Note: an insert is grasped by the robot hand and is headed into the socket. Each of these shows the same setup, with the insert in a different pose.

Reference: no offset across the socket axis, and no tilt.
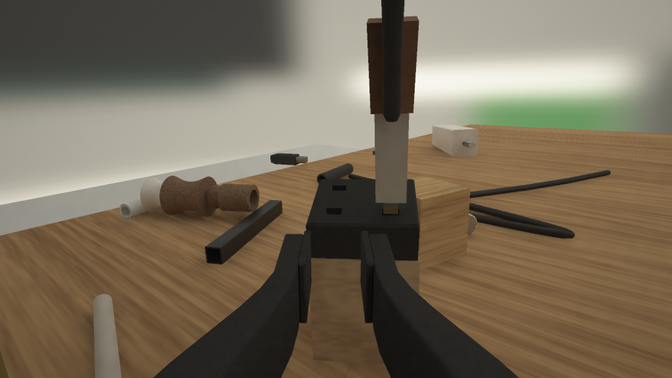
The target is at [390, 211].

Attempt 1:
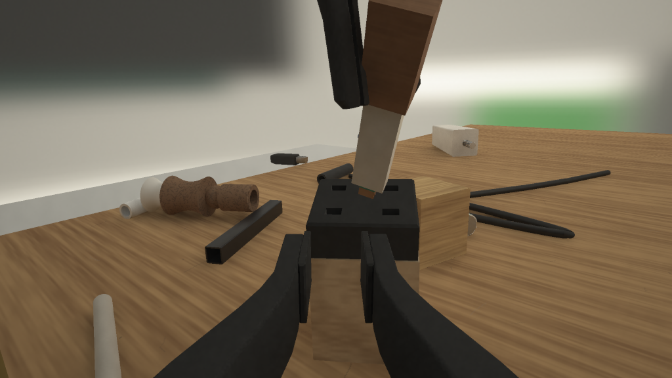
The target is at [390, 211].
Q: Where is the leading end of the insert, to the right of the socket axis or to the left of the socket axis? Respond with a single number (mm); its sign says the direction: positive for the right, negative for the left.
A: -7.1
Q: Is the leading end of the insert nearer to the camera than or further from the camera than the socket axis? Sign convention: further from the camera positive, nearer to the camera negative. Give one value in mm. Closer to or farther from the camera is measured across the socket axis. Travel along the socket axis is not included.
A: -4.6
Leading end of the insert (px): [367, 193]

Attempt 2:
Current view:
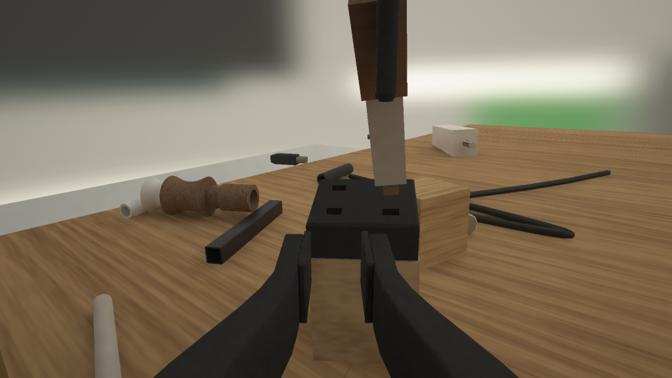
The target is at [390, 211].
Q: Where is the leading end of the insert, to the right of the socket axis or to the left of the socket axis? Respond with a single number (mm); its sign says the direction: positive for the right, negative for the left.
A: 0.1
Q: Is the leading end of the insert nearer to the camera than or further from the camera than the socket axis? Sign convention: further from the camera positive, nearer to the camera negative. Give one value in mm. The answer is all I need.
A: 0.1
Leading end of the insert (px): [391, 191]

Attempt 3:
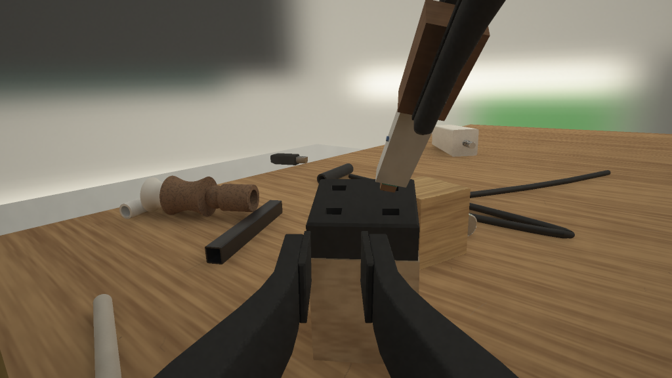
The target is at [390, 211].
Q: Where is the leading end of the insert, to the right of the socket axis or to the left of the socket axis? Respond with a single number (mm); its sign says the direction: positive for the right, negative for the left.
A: -1.1
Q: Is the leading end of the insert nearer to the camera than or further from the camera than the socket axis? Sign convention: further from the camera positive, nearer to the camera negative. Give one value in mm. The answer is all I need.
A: 0.9
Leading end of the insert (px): [387, 187]
